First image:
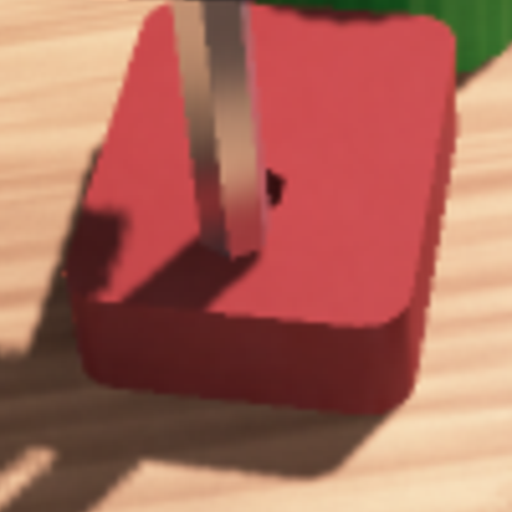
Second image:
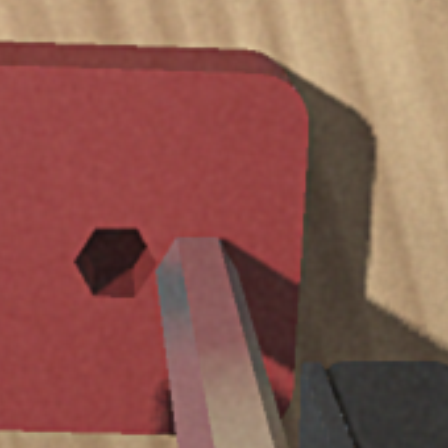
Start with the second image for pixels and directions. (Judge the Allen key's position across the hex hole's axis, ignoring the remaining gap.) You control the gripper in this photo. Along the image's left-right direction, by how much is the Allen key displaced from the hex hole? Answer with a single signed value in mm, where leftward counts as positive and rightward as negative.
-9.1 mm

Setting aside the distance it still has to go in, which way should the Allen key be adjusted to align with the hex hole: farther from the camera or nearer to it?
Nearer

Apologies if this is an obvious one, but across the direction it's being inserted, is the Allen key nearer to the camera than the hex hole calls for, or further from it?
further

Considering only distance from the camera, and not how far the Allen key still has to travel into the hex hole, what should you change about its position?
Move it closer to the camera
